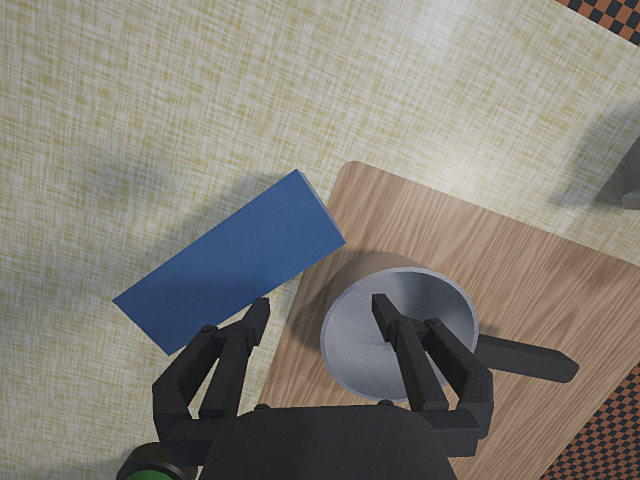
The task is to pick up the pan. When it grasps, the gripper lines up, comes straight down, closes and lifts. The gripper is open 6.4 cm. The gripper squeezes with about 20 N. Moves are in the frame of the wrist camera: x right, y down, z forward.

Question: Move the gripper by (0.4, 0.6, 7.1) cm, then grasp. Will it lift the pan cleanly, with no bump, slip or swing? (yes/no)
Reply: no

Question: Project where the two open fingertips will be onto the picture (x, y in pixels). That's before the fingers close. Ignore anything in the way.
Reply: (291, 289) and (358, 287)

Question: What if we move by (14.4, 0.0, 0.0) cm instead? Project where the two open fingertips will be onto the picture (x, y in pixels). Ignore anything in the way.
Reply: (498, 305) and (599, 302)

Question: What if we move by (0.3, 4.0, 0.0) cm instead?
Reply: (274, 369) and (376, 366)

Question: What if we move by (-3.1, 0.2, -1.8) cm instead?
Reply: (205, 317) and (321, 314)

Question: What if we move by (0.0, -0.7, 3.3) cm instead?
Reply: (279, 283) and (361, 281)
